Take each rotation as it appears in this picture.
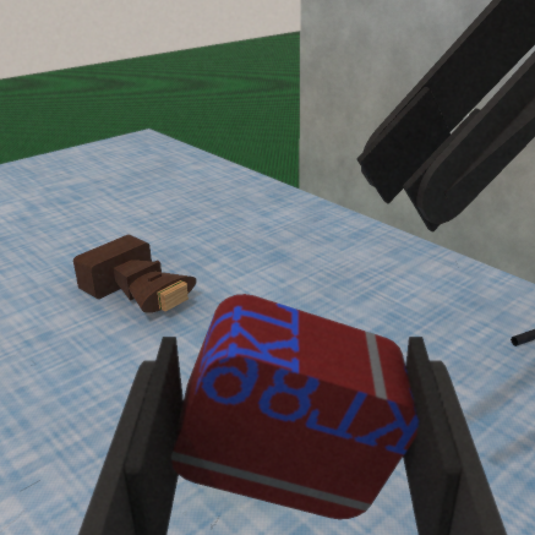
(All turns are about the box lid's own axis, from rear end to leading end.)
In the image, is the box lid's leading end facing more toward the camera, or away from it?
Away

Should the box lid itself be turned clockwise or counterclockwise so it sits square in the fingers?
Counterclockwise
